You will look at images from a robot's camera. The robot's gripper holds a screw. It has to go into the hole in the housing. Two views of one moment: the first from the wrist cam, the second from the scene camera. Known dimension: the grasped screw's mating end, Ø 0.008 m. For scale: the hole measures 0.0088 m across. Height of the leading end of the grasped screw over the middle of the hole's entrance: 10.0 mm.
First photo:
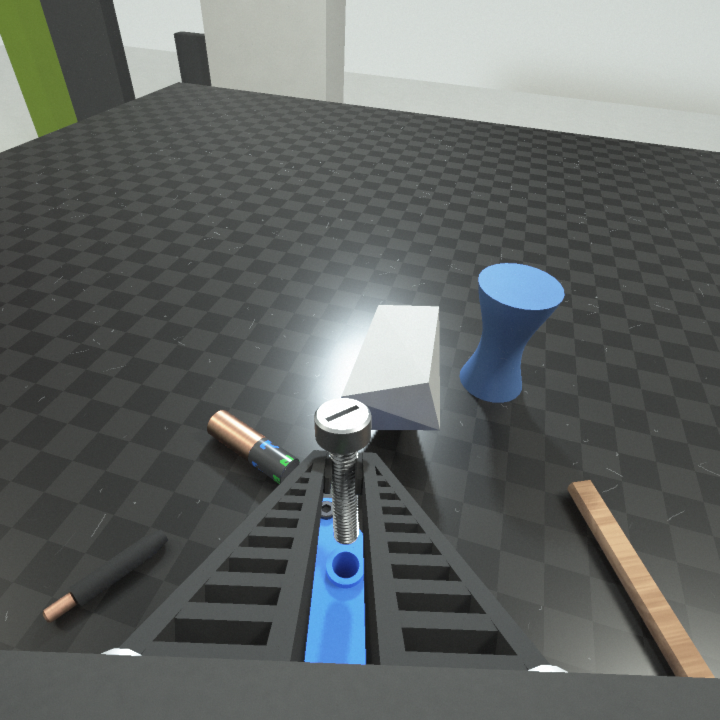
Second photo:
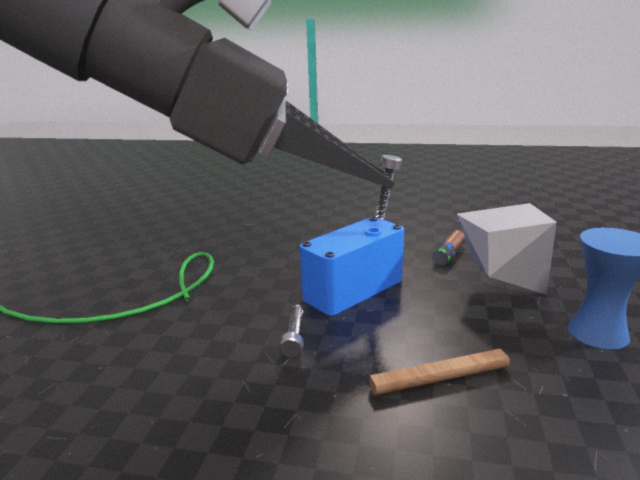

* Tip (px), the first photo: x=346, y=535
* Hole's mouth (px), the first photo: x=345, y=564
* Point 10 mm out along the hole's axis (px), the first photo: x=346, y=549
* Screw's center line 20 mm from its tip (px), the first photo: x=344, y=488
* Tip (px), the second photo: x=379, y=217
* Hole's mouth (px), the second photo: x=373, y=230
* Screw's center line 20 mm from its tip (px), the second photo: x=384, y=192
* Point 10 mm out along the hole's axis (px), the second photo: x=373, y=218
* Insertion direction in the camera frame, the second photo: [0.03, 0.91, 0.40]
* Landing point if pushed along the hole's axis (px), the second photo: x=379, y=229
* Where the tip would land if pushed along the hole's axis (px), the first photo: x=345, y=550
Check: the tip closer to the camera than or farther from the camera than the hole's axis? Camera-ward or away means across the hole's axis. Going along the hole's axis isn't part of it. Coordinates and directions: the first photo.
Farther
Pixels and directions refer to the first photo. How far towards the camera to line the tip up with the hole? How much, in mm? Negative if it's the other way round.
4.6
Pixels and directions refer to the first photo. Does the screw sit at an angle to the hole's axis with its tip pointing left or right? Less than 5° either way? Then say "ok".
ok
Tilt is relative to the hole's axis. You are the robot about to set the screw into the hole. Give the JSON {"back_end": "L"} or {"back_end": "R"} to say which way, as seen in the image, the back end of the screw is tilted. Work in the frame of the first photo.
{"back_end": "L"}
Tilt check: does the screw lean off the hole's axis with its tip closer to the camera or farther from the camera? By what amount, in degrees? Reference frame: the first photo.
11° closer
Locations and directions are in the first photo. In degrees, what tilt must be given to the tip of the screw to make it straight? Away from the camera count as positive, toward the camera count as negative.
+11°
